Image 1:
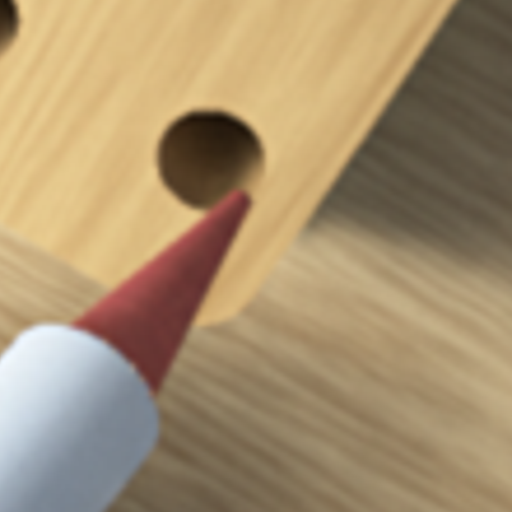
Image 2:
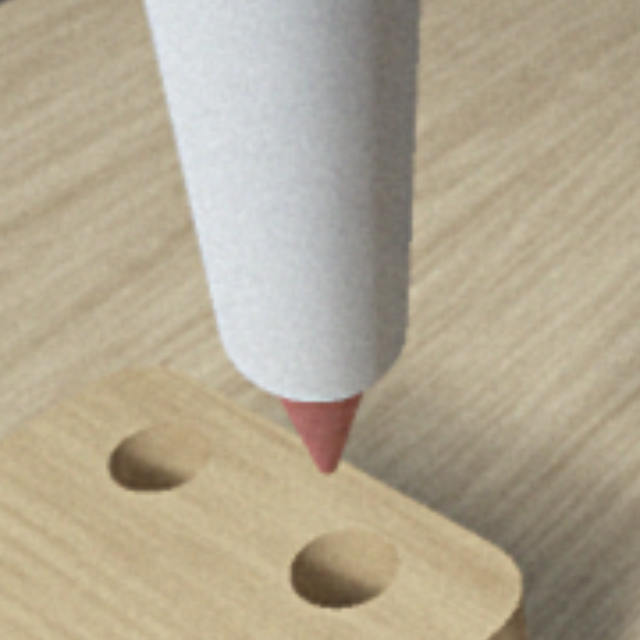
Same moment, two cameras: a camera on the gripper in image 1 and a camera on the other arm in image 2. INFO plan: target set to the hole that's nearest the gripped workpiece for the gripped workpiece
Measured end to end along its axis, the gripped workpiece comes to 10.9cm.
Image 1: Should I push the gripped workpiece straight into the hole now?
Not yet. Swing the gripped workpiece's back end 19 degrees right and 18 degrees closer to the camera, pivoting on its leading end. Shift the gripped workpiece 4 mm left and 2 mm farther from the camera. Then guide it straight in.
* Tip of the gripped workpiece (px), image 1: (242, 199)
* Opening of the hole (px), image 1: (210, 161)
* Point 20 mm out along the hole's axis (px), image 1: (192, 238)
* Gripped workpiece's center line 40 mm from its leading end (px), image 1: (40, 447)
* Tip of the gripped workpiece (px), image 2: (327, 464)
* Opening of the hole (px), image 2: (344, 567)
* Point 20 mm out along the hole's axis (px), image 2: (308, 433)
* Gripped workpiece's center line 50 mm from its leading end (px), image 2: (304, 203)
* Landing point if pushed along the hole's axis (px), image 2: (346, 539)
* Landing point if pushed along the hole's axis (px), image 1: (250, 156)
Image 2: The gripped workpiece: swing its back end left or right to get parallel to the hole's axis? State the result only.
Left
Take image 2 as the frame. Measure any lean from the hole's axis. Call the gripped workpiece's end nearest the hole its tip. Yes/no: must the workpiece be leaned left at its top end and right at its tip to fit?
yes
